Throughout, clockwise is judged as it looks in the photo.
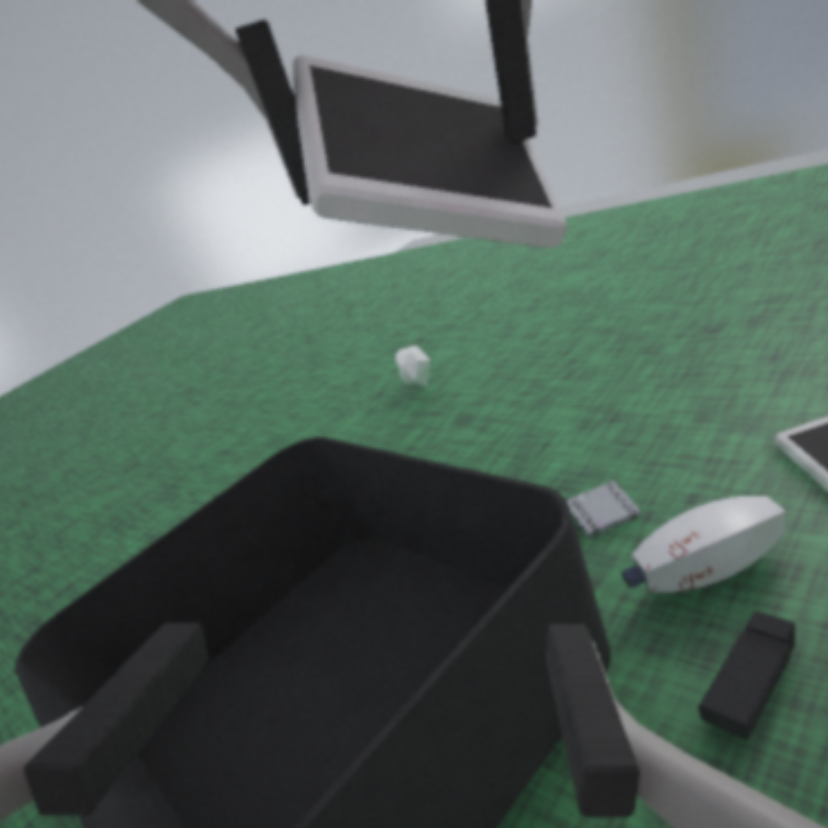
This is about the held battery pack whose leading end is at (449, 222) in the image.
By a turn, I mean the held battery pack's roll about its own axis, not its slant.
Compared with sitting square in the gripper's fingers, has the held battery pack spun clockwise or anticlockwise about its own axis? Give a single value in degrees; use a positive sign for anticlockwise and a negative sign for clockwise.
-26
